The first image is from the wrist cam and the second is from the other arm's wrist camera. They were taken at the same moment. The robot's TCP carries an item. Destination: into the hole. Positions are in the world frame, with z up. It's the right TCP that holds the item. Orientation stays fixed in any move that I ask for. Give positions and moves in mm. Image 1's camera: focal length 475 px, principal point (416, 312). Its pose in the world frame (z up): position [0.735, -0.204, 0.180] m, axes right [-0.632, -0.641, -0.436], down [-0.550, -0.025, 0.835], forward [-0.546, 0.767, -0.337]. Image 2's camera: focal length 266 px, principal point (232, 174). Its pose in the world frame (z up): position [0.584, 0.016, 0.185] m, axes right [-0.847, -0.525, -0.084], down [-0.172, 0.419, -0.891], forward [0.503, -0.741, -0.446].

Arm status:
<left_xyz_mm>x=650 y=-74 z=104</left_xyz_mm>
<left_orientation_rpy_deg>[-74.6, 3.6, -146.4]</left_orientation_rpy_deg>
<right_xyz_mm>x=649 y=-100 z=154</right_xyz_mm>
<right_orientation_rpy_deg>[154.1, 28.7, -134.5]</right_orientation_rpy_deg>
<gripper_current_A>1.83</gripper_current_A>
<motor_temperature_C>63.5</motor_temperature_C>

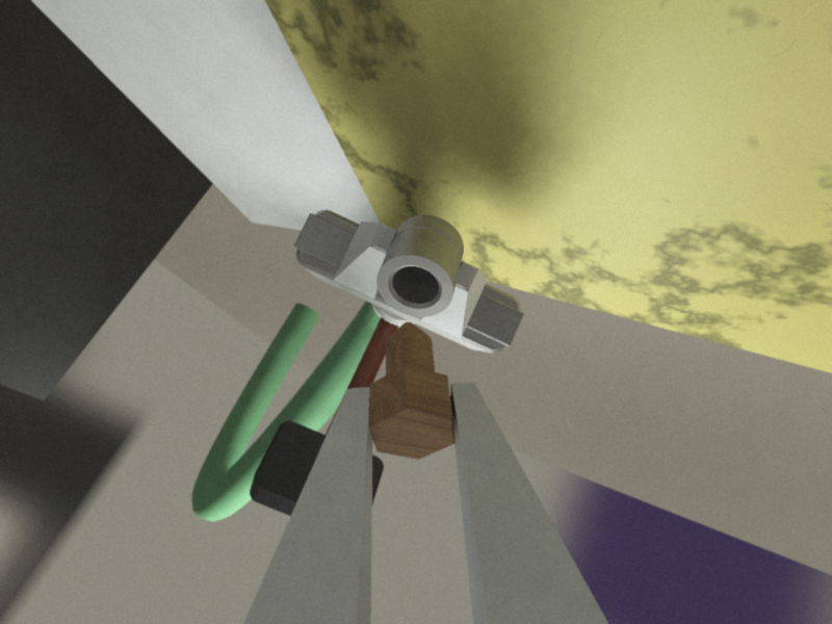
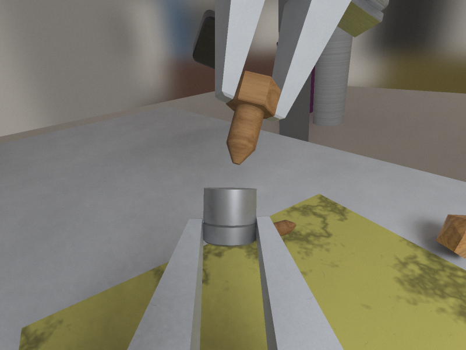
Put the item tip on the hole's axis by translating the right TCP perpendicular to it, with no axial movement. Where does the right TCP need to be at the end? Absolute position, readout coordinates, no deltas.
x=654 y=-103 z=152
